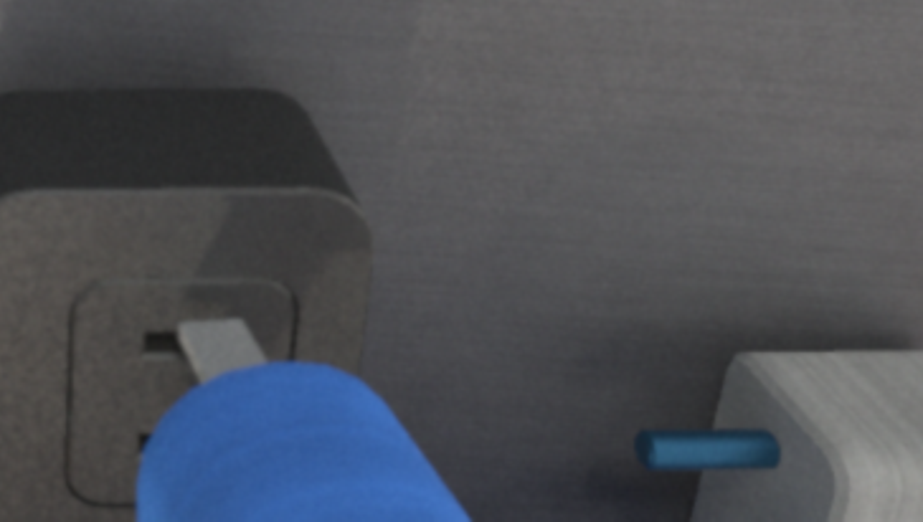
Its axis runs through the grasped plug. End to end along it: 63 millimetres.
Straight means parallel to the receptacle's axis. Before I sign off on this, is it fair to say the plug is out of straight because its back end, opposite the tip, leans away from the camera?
No

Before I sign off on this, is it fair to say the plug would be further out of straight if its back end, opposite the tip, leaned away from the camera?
No

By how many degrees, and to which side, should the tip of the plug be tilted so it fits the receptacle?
7° to the right

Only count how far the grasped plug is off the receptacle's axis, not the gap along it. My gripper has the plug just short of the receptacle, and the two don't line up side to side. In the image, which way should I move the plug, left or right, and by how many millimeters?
Left, 3.1 mm

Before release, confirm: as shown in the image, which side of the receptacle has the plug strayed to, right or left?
Right

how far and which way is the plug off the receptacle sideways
3.1 mm right

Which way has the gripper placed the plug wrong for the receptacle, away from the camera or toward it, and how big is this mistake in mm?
Toward the camera, 2.8 mm.

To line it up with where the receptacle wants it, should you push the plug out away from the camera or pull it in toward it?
Push out

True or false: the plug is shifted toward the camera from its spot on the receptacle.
True
